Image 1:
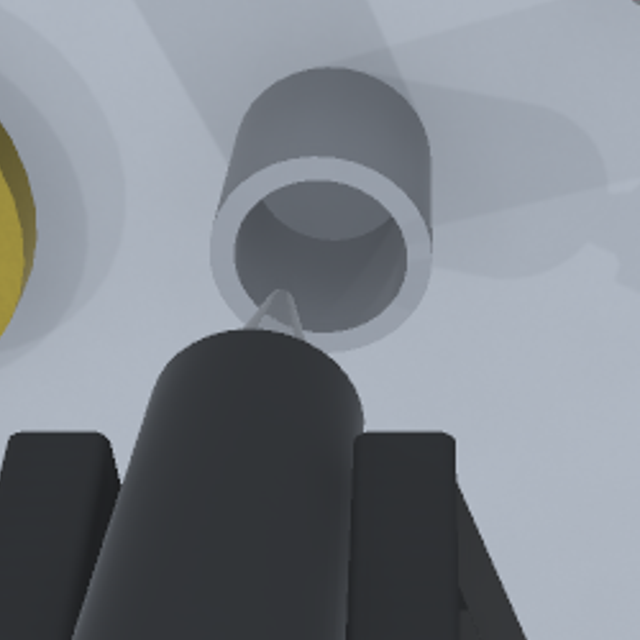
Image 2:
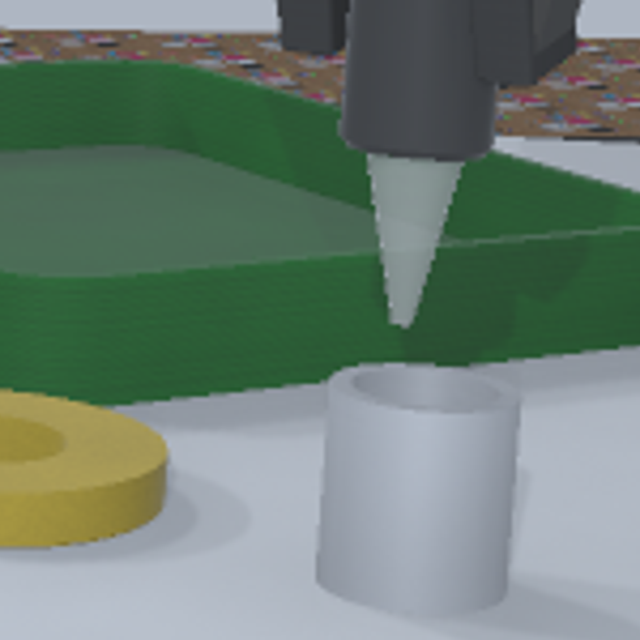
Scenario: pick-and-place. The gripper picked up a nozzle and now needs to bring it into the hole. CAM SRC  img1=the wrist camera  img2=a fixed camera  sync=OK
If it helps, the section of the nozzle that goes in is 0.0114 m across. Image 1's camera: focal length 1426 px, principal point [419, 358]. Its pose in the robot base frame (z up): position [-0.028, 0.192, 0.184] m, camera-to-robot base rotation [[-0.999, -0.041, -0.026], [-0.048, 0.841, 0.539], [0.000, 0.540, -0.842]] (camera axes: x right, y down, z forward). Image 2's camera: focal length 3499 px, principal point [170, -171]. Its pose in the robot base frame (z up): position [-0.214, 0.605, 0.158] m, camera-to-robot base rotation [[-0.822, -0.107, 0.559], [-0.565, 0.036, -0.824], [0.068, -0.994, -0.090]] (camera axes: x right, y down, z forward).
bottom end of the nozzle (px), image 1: [281, 299]
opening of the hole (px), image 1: [320, 258]
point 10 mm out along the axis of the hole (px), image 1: [314, 310]
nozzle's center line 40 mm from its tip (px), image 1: [227, 568]
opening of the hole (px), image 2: [425, 387]
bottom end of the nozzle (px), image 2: [401, 323]
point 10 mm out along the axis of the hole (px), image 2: [432, 302]
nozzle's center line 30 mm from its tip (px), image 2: [422, 64]
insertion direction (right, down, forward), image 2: [-0.07, 0.99, 0.09]
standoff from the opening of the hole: 7.0 mm
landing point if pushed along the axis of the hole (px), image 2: [397, 383]
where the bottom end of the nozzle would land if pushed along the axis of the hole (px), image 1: [286, 264]
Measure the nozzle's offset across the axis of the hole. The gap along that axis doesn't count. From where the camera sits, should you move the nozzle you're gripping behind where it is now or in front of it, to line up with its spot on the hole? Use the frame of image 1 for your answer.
In front
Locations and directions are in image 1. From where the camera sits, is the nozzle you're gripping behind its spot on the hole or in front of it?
Behind
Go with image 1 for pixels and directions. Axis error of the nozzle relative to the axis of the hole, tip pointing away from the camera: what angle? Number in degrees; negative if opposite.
2
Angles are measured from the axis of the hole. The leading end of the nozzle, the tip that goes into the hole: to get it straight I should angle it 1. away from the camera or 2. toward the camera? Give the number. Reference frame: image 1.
2
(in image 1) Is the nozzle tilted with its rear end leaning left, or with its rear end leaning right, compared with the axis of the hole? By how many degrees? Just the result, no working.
left, 1°
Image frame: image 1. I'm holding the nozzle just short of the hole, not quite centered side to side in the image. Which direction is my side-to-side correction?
Rightward.
